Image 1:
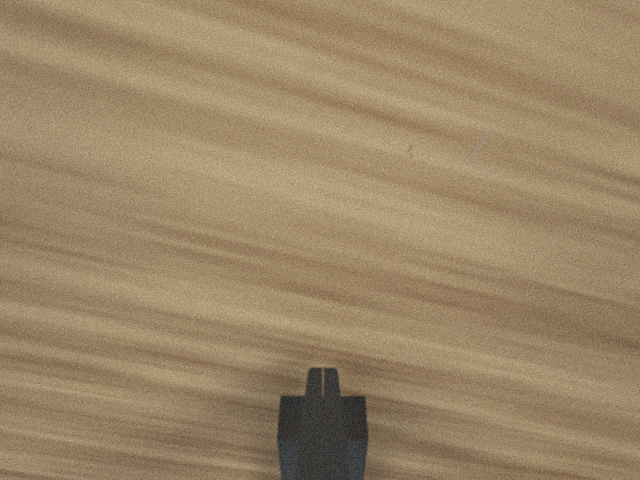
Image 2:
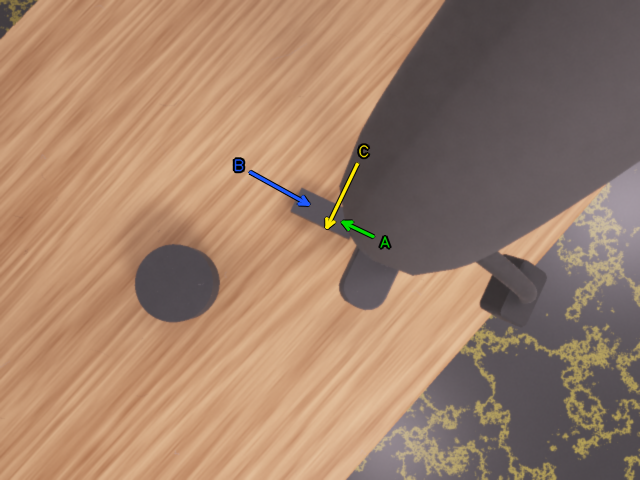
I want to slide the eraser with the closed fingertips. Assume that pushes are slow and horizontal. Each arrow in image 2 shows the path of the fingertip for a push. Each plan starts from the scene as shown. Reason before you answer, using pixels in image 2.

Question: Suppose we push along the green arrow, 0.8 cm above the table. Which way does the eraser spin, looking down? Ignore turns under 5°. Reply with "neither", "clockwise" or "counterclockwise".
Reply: Center of mass: [325, 214]
Path: [373, 236] to [343, 222]
The line of the push goes through the center of mass.
That leaves almost no lever to turn it.
Answer: neither

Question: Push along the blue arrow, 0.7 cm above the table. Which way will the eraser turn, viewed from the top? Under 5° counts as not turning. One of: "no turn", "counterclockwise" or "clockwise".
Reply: Center of mass: [325, 214]
Path: [250, 172] to [308, 204]
The line of the push goes through the center of mass.
That leaves almost no lever to turn it.
Answer: no turn
